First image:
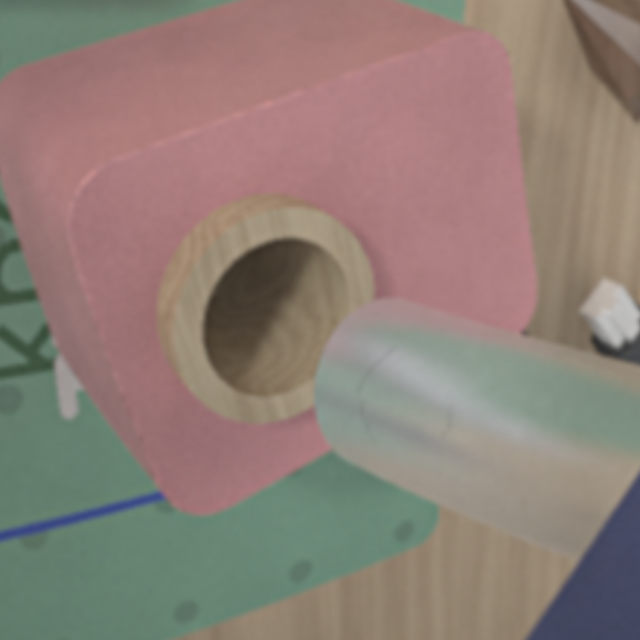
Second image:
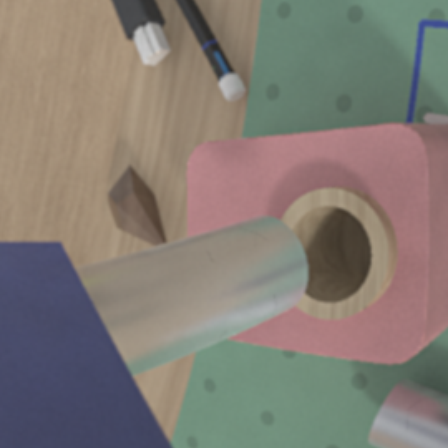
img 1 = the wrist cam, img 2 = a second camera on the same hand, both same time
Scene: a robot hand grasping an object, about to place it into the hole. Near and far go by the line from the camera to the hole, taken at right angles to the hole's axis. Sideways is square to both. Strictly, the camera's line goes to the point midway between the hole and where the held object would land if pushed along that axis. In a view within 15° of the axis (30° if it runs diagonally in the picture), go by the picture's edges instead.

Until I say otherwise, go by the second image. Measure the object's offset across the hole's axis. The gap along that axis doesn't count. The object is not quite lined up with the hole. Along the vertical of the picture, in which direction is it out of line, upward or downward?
Upward
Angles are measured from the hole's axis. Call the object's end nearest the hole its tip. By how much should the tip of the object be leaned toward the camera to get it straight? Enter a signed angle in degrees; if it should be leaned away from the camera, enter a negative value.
-10.2°
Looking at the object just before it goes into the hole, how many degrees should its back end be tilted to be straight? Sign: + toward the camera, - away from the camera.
+10.2°
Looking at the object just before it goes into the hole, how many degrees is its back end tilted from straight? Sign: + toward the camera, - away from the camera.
-10.2°
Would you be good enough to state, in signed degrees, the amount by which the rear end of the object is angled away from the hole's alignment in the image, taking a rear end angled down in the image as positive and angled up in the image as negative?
+5.1°
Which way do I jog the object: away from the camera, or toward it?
toward
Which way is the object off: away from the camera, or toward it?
away
